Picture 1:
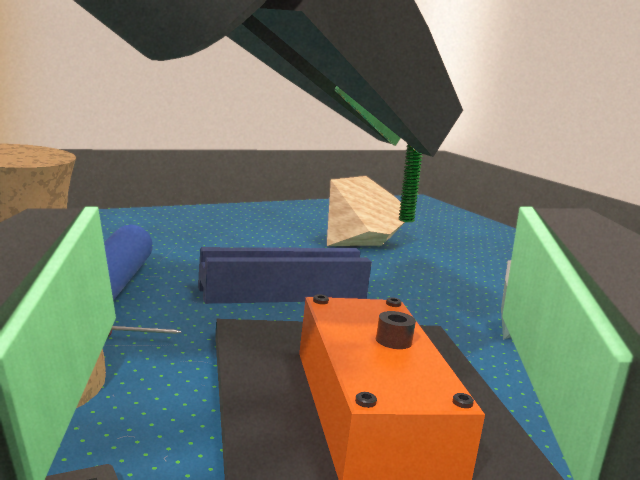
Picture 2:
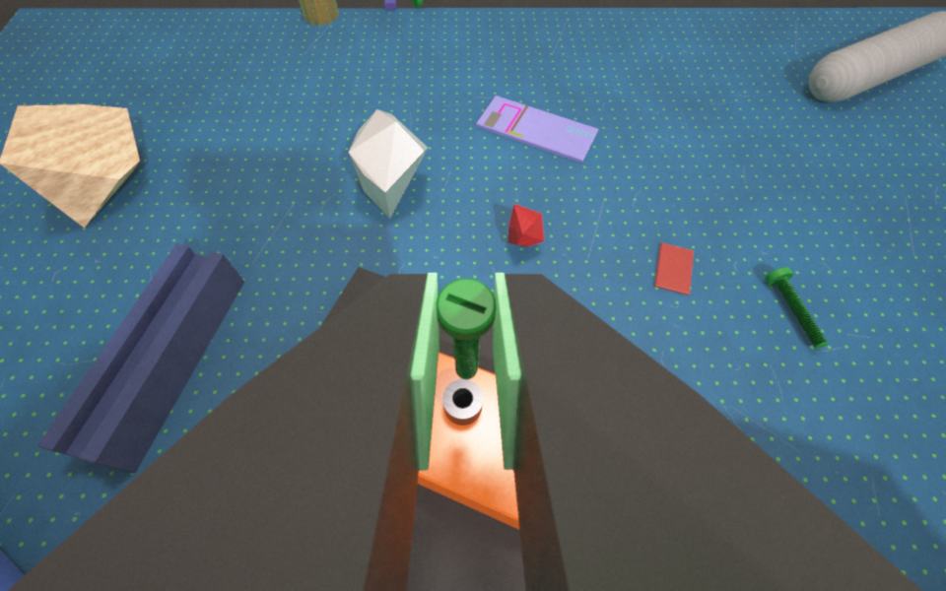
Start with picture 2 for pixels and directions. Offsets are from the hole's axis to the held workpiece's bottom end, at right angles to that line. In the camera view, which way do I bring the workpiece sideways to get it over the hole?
To the left

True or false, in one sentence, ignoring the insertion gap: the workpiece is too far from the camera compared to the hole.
False, it is not too far from the camera.

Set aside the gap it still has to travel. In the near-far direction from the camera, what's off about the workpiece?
It's too near the camera.

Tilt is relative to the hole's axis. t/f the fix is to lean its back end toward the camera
false

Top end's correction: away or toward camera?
away
